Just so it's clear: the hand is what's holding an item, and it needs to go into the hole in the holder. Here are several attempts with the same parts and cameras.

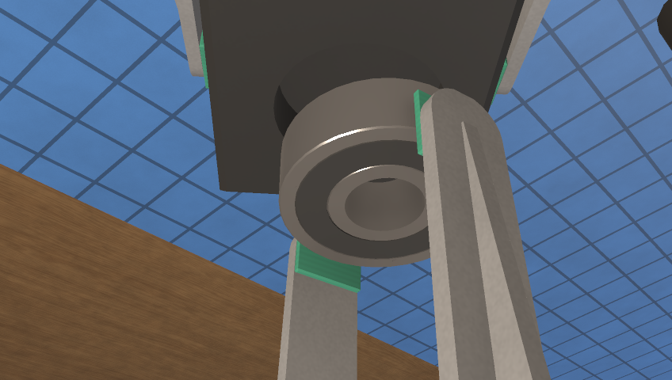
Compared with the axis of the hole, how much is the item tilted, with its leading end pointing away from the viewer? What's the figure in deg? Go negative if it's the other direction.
2

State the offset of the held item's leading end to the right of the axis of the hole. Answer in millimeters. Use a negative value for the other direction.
4

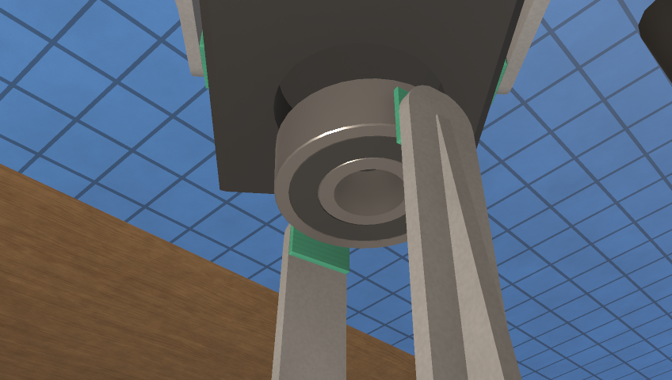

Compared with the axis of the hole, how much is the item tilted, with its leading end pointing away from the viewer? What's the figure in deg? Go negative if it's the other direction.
0

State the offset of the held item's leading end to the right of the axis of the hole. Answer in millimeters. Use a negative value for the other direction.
1

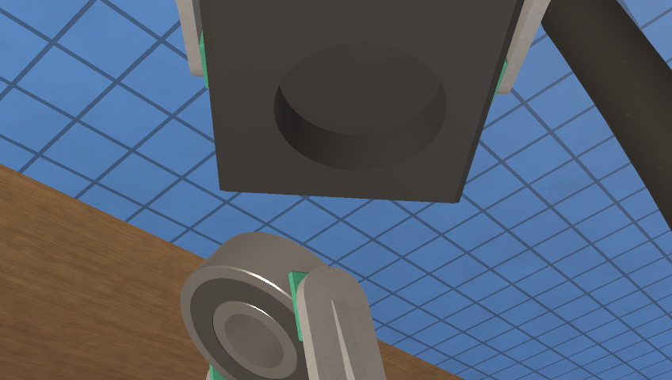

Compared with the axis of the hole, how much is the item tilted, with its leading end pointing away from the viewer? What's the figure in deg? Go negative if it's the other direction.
15

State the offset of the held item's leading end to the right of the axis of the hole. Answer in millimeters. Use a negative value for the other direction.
-16

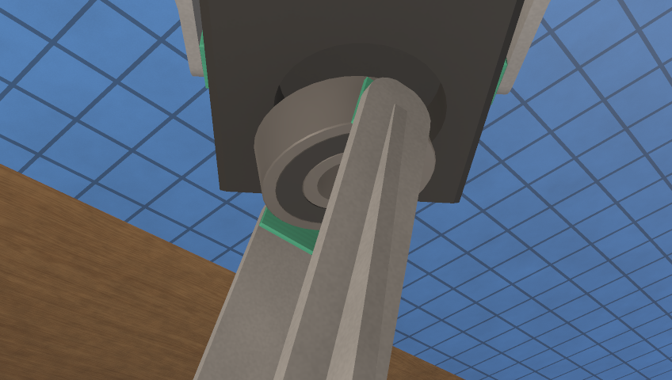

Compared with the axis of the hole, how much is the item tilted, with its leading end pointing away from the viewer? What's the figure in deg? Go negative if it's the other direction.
-5

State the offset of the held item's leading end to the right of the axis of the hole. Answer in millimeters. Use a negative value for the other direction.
-5

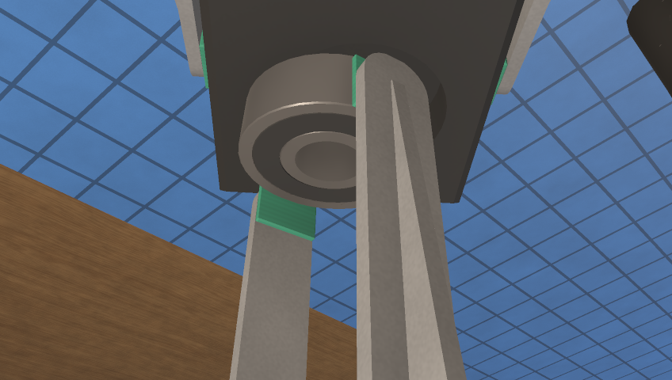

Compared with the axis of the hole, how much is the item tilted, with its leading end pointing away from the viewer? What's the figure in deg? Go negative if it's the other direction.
-8

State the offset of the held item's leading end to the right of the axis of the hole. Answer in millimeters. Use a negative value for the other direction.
-6

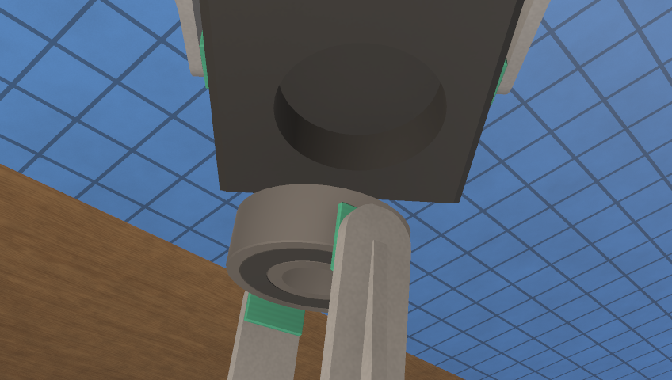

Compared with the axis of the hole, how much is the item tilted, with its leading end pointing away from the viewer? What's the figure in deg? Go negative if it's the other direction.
-10

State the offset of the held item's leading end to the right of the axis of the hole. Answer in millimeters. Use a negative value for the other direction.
-8

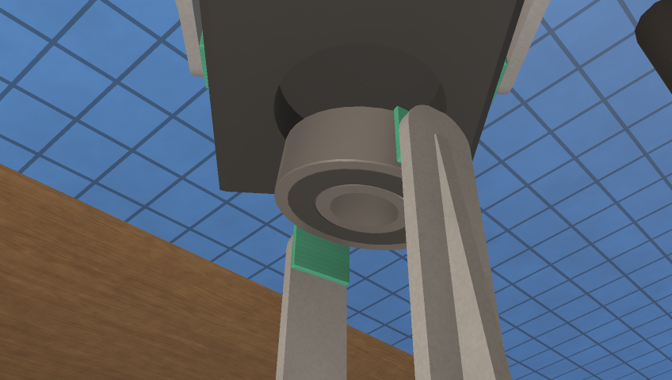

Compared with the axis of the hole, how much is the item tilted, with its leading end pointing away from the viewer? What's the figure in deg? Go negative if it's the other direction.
-10

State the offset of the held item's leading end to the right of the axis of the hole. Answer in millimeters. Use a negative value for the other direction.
3

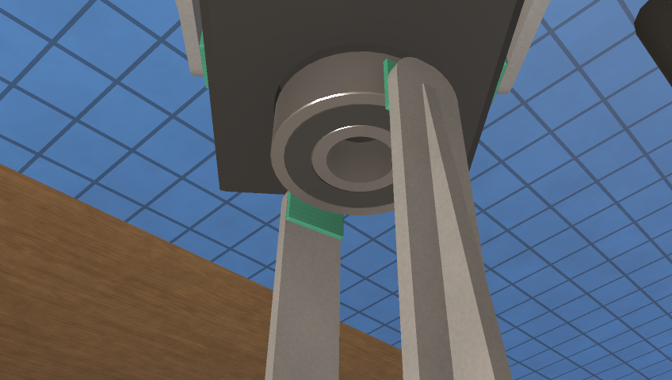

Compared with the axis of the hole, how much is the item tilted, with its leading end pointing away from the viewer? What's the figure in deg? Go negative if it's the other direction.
0

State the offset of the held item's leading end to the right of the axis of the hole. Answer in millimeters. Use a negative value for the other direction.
0
